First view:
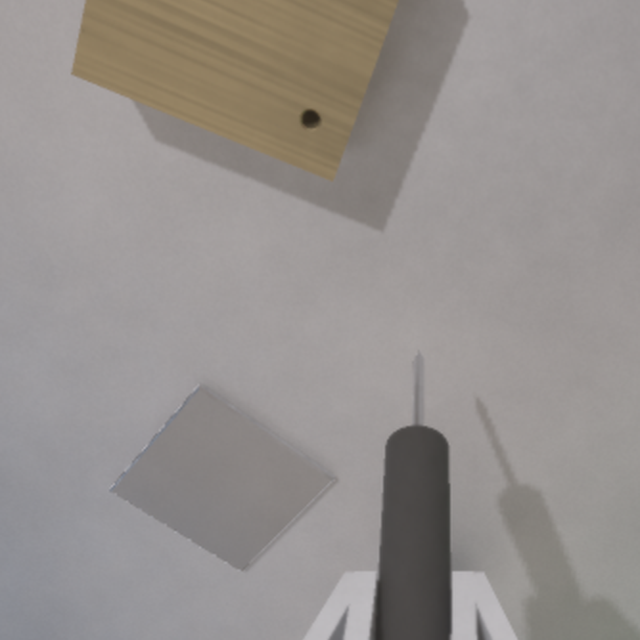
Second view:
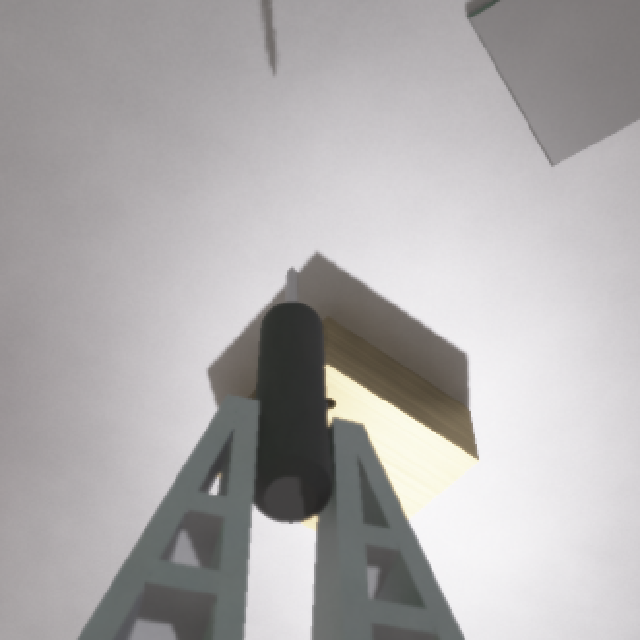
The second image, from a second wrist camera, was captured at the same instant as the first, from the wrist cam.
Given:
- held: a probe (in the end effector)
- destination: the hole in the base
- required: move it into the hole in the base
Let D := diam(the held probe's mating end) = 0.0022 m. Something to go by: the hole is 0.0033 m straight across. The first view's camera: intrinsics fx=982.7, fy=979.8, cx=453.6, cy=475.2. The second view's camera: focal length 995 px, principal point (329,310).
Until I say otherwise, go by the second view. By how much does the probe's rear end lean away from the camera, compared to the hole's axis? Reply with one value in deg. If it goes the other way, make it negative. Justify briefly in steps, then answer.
If it were straight, the probe would be seen about 32° from end-on
It's seen about 23° from end-on
Its rear end leans 32 - 23 = 9° toward the camera, so its leading end points away from the camera
So: -9
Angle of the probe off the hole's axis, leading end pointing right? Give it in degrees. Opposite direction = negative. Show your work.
Leading end at (292,267)
50 mm back along its center line: (291,393)
If it were straight, that would be at (282,435)
The difference has a component of 8.4 px right
At about 6.37 px/mm, that's 8.4 / 6.37 = 1.3 mm
Its rear end leans asin(1.3 / 50) = 1° that way, so its leading end points left
So: -1
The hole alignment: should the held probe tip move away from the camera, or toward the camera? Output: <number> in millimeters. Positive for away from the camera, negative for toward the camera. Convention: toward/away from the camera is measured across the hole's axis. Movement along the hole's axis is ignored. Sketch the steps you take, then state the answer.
The second view: leading end at (292,267), hole at (327,403)
The first view: leading end at (419,350), hole at (310,119)
Let g be the gap along the axis, d the offset away from the second view's camera, and s the offset to the right in the second view
s ≈ -8.4 mm
In the second view it looks -27.3 mm out along the axis: 0.65 g + 0.76 d + 0.02 s = -27.3
In the first view it looks 28.7 mm out along the axis: 0.29 g - 0.71 d + 0.64 s = 28.7
Solving: g = 9.7 mm, d = -44.0 mm
So: 44.0
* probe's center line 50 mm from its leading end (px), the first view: (415,544)
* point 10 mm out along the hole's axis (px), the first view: (303,136)
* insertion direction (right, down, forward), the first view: [0.00, -0.57, 0.82]
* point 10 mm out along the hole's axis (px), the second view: (327,432)
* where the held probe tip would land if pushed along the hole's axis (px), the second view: (293,241)
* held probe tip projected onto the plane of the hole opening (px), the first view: (420,327)
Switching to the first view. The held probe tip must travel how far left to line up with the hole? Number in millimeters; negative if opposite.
27.5
